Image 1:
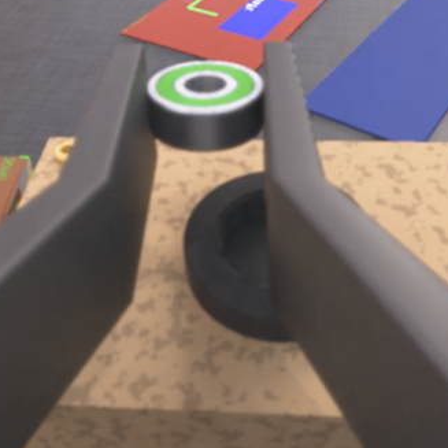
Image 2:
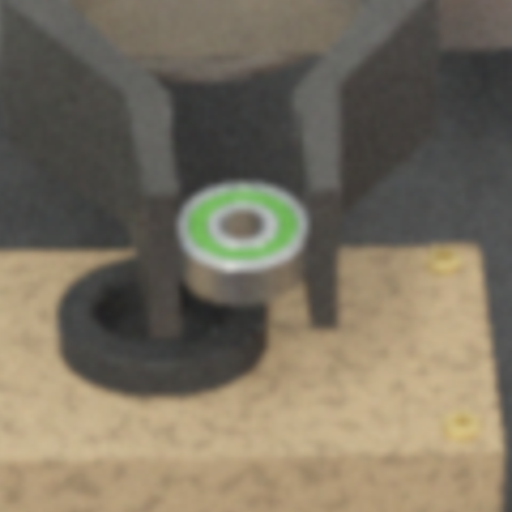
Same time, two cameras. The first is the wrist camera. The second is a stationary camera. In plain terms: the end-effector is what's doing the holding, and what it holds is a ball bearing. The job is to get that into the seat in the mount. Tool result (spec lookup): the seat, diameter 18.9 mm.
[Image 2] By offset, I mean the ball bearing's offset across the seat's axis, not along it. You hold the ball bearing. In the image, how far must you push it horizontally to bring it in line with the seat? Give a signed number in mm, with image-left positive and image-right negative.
+12 mm
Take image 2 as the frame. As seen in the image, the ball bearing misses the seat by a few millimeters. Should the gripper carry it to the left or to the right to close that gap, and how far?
To the left, 12 mm
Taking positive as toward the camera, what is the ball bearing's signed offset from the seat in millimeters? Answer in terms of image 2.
+11 mm
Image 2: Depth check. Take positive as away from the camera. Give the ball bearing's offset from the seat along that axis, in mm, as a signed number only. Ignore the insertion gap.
-11
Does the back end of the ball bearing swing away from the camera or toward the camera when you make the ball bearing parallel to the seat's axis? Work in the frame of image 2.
Away
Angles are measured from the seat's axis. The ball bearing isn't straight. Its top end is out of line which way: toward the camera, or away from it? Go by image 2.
toward
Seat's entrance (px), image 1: x=278, y=233
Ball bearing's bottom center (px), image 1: x=206, y=122
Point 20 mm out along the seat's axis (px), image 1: x=281, y=134
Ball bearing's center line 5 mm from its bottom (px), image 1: x=205, y=94
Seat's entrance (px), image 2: x=162, y=306
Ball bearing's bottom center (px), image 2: x=243, y=262
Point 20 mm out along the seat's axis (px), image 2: x=159, y=185
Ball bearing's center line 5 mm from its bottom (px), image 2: x=243, y=234
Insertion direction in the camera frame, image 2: [-0.03, 0.83, 0.56]
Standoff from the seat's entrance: 14 mm
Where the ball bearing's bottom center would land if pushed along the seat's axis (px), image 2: x=244, y=345
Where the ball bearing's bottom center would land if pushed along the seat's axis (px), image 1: x=210, y=185
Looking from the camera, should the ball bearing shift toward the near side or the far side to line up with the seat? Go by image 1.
Near side
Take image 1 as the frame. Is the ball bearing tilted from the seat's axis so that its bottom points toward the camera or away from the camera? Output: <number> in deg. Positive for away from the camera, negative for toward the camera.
-9
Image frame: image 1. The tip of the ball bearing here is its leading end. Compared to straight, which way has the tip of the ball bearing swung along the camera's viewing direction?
Toward the camera
